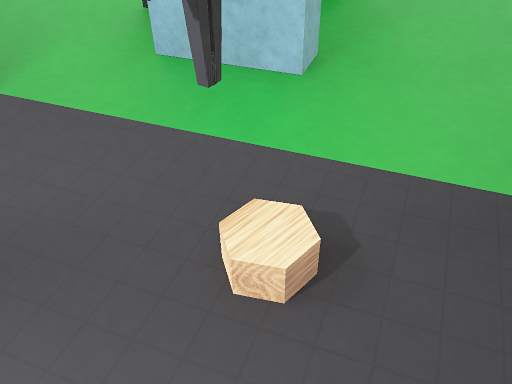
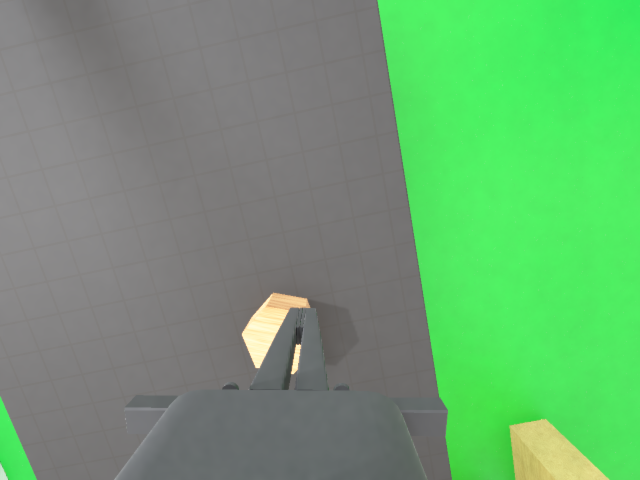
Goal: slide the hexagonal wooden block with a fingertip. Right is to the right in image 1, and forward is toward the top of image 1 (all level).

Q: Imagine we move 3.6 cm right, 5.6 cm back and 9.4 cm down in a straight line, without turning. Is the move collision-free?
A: No.
